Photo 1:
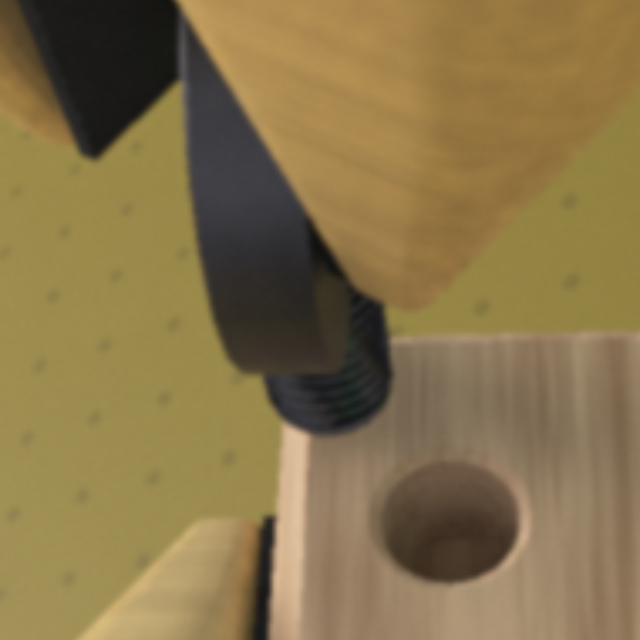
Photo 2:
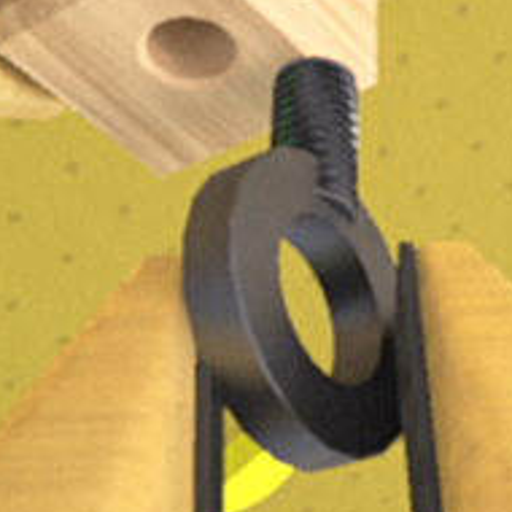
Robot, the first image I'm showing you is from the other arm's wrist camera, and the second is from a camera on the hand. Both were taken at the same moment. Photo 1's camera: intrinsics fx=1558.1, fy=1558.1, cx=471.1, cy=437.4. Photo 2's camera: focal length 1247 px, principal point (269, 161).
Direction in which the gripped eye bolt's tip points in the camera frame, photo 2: [0.05, -0.79, 0.61]

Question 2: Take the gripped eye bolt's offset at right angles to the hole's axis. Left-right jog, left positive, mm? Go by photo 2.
14.5 mm

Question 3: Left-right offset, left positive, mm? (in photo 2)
-14.5 mm
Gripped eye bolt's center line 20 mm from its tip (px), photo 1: (300, 215)
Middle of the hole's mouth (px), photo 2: (189, 54)
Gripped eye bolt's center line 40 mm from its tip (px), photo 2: (304, 399)
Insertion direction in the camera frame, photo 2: [0.05, -0.79, 0.61]
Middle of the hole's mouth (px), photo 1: (450, 515)

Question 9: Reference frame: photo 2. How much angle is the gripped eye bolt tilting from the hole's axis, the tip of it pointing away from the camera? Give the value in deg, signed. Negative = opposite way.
0
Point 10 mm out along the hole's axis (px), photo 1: (444, 442)
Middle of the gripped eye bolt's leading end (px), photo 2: (315, 82)
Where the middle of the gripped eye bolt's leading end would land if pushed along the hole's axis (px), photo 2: (315, 80)

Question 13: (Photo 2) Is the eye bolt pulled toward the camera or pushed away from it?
pushed
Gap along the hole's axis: 0.4 mm
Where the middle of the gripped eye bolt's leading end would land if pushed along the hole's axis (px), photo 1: (331, 388)
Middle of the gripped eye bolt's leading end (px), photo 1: (330, 385)

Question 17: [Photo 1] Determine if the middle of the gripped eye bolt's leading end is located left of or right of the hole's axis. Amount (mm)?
Left, 7.6 mm

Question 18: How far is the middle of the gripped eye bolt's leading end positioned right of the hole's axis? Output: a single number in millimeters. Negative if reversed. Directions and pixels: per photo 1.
-7.6
